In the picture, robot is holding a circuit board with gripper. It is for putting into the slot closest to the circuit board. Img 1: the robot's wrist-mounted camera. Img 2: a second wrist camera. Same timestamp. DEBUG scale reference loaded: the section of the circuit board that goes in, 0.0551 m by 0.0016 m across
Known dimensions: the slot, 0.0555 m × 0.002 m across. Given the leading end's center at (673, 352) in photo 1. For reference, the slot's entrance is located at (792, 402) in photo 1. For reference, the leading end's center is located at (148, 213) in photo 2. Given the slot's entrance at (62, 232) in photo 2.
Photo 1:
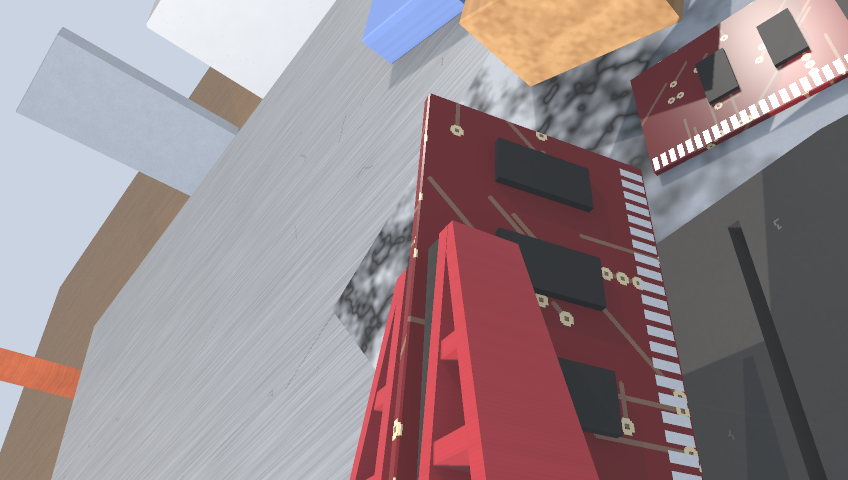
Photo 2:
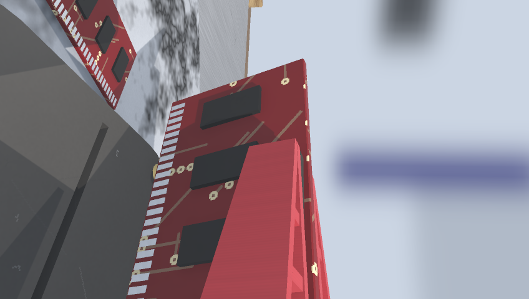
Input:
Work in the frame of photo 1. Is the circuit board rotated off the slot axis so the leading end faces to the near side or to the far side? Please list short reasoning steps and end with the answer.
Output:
Leading end at (673, 352)
30 mm back along its center line: (428, 287)
If it were straight, that would be at (438, 286)
The difference has a component of 10.1 px to the far side
At about 3.85 px/mm, that's 10.1 / 3.85 = 2.6 mm
Its back end leans asin(2.6 / 30) = 5° that way, so its leading end points to the near side
Answer: Near side

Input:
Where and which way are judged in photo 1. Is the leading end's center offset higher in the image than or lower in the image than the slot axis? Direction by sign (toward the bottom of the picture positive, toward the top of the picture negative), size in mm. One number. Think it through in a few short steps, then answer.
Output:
Leading end at (673, 352), slot at (792, 402)
Gap along the axis ≈ 19.5 mm
Pushed straight in, it lands at (790, 385)
Its miss has a component of 16.5 px toward the top of the picture
Scale that way ≈ 8.08 px/mm
Offset = 16.5 / 8.08 = 2.0 mm
Answer: -2.0

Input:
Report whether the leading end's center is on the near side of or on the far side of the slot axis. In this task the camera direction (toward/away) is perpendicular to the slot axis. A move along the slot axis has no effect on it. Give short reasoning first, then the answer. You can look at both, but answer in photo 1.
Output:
Photo 1: leading end at (673, 352), slot at (792, 402)
Photo 2: leading end at (148, 213), slot at (62, 232)
Let g be the gap along the axis, d the offset away from photo 1's camera, and s the offset downward in photo 1
s ≈ -2.0 mm
In photo 1 it looks 12.1 mm out along the axis: 0.59 g + 0.81 d + 0.02 s = 12.1
In photo 2 it looks 14.1 mm out along the axis: 0.67 g - 0.35 d - 0.65 s = 14.1
Solving: g = 19.5 mm, d = 0.8 mm
Answer: Far side

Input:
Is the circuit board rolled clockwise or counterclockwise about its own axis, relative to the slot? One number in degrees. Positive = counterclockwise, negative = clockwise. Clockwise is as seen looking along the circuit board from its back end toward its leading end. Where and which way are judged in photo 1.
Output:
0

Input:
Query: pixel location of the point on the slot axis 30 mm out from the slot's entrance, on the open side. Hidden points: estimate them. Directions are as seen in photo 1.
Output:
(600, 352)

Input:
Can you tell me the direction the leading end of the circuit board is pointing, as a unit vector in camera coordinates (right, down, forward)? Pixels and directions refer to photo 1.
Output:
[0.92, 0.26, 0.28]

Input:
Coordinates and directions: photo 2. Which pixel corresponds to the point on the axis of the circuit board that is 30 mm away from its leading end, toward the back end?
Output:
(299, 180)

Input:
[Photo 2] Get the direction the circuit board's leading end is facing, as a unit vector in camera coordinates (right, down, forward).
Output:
[-0.91, 0.23, 0.35]

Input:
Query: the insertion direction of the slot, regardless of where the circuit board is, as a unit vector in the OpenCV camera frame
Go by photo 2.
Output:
[-0.94, 0.16, 0.31]

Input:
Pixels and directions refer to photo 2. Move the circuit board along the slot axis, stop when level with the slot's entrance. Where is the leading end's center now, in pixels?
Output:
(68, 223)

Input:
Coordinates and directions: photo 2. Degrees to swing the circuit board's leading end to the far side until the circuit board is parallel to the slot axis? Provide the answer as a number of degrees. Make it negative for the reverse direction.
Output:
-3

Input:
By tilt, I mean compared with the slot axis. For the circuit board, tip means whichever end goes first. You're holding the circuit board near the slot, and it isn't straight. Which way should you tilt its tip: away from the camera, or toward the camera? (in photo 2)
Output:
toward

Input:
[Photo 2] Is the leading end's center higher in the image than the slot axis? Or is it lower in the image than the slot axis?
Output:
Higher
